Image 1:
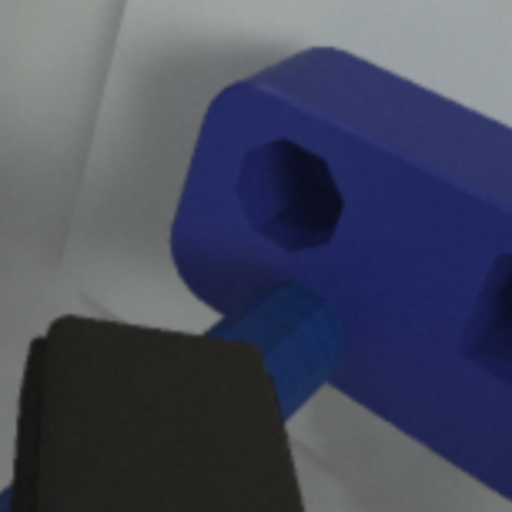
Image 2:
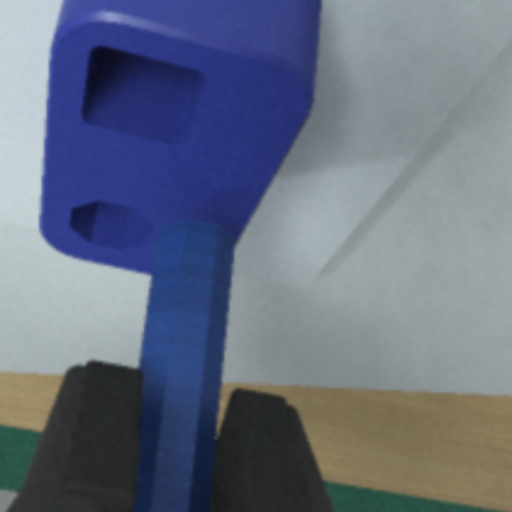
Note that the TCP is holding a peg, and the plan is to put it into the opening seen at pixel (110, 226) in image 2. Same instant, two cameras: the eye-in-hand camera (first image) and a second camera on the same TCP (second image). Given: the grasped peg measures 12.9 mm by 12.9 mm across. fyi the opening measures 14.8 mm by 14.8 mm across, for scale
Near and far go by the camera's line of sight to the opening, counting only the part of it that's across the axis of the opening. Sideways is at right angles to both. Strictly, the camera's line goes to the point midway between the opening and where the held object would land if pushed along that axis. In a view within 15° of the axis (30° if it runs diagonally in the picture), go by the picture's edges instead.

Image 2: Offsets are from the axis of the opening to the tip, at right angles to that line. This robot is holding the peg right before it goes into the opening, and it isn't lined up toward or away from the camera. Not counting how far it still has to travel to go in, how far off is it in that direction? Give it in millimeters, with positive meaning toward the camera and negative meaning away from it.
+7 mm

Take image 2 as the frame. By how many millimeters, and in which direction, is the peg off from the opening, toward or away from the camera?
7 mm toward the camera

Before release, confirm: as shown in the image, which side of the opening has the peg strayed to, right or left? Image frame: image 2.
Right

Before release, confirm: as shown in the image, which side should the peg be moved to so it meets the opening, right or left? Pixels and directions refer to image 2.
Left
